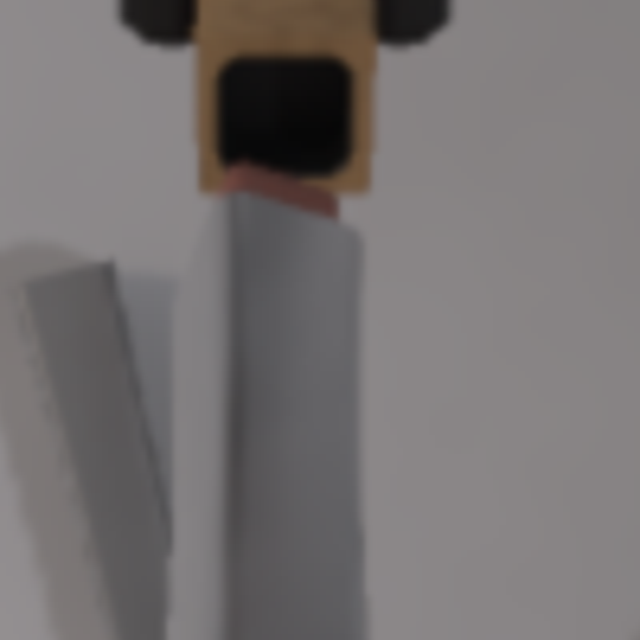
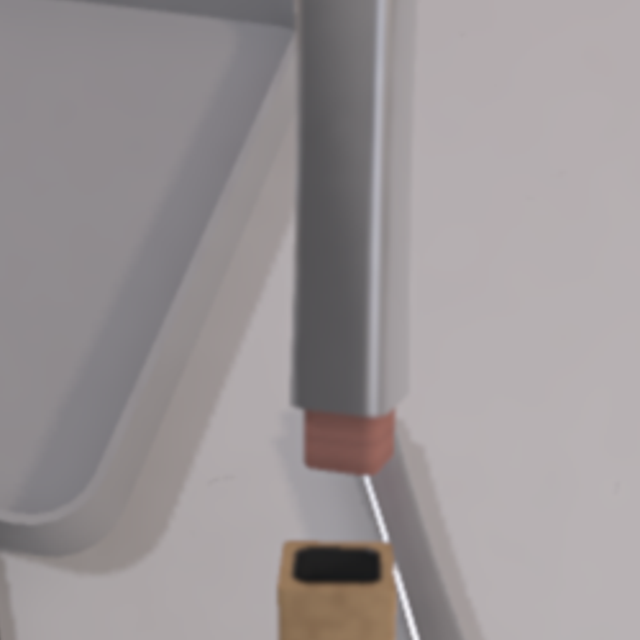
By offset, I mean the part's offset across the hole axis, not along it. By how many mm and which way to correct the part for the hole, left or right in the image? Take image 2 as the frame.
1 mm left
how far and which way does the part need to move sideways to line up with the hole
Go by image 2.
1 mm left
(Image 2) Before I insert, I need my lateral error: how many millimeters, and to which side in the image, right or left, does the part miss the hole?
1 mm, right
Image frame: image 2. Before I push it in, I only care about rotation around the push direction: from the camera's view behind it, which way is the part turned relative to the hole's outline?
Clockwise
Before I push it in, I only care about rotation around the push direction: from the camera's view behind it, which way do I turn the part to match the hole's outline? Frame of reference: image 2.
Counterclockwise
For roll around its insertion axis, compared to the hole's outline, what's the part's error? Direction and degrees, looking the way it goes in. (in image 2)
Clockwise 20°
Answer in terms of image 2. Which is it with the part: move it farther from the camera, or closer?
Move it closer to the camera, 2 mm.
